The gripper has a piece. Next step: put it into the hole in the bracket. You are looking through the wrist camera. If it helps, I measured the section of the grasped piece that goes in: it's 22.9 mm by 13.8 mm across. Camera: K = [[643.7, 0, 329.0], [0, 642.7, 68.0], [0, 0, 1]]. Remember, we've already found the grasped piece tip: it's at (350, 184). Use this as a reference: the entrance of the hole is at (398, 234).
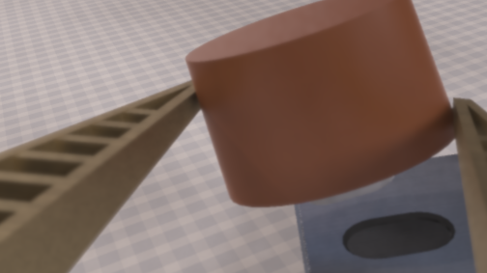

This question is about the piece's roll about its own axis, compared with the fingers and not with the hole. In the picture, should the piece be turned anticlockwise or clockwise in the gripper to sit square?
clockwise
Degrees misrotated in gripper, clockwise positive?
-8°
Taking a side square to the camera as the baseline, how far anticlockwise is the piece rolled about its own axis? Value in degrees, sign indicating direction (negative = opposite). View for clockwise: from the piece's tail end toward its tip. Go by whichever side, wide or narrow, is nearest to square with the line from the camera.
-7
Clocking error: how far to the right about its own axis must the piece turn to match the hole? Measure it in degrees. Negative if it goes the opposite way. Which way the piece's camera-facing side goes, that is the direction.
7
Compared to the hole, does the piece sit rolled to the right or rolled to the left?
left
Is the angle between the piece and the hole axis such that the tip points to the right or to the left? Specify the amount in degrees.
right, 12°
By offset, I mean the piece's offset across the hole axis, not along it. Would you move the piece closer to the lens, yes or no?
Yes
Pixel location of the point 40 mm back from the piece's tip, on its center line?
(296, 28)
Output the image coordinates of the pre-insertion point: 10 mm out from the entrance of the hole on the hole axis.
(395, 196)
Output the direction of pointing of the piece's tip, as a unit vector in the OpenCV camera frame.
[0.30, 0.90, 0.30]
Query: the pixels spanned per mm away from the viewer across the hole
2.3
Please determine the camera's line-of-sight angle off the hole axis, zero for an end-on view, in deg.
58°
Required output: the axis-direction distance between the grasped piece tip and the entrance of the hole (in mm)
13.6 mm
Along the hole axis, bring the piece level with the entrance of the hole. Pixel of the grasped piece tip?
(356, 234)
